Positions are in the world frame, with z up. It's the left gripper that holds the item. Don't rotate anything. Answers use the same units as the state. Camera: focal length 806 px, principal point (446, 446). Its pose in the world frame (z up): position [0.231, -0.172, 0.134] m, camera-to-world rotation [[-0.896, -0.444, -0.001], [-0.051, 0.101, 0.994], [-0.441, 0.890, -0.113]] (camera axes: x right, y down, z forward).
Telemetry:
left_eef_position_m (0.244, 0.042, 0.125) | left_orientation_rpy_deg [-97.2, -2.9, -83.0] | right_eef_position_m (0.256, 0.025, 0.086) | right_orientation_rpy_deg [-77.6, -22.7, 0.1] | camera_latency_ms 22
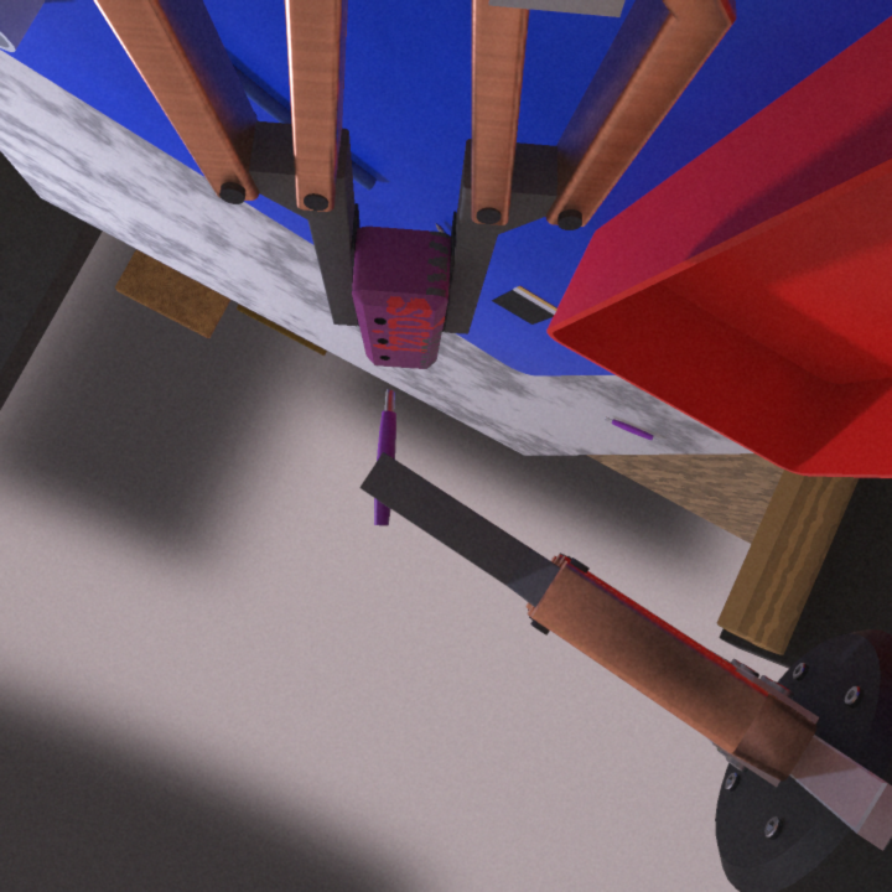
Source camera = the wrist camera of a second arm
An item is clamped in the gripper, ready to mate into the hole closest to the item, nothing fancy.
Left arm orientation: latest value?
[-97.2, -2.9, -83.0]

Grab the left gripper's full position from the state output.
(0.244, 0.042, 0.125)
